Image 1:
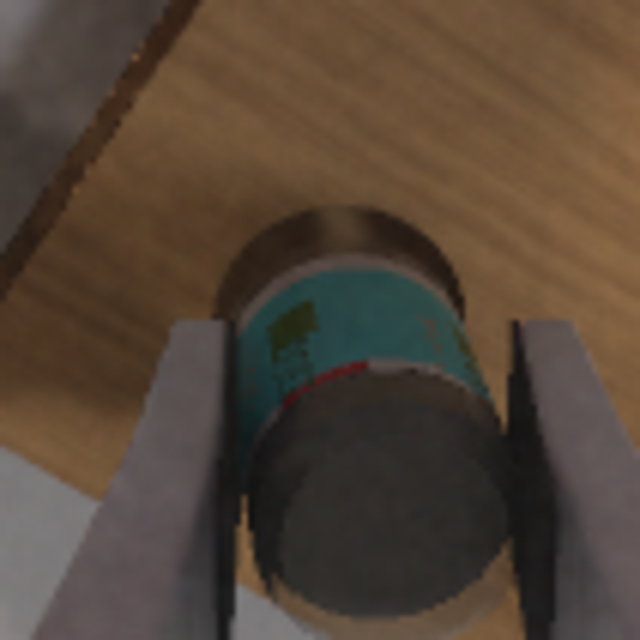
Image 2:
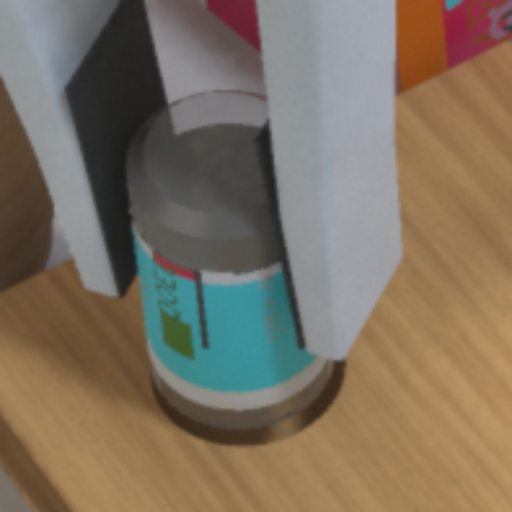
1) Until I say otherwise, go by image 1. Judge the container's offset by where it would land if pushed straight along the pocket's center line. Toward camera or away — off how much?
1.0 mm away from the camera.
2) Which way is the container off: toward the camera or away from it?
Away from the camera, 1.0 mm.
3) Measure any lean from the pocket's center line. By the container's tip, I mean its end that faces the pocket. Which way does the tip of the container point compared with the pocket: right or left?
Left
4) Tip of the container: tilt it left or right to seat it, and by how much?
Right by 2.7°
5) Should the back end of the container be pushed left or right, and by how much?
Left, 2.7°
